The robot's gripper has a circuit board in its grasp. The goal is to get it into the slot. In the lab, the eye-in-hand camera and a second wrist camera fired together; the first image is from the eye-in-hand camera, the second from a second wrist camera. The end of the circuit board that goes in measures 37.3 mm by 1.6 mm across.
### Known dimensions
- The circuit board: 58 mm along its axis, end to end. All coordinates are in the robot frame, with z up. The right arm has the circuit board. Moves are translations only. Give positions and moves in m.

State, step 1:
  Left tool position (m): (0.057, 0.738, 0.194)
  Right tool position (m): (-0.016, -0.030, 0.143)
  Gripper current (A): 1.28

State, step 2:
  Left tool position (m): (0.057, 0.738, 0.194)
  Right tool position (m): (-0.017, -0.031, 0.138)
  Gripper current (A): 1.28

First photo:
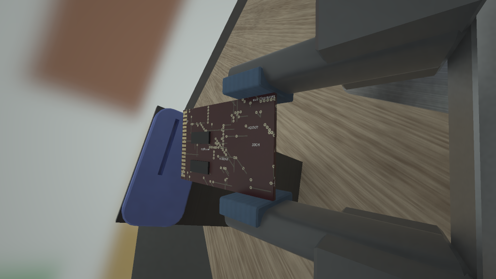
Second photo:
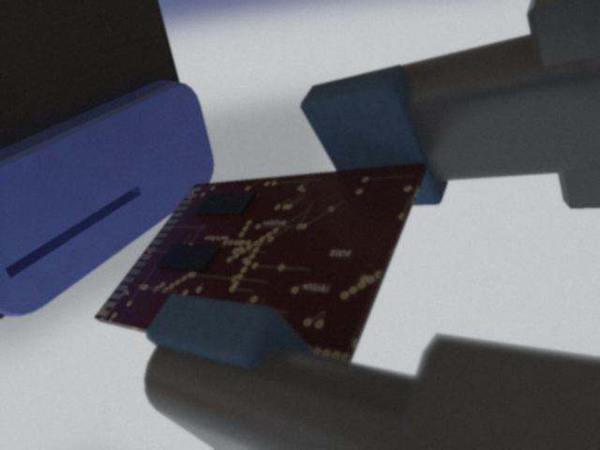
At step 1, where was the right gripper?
(-0.016, -0.030, 0.143)
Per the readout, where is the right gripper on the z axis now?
0.138
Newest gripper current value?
1.28 A
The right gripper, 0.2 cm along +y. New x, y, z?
(-0.017, -0.029, 0.138)
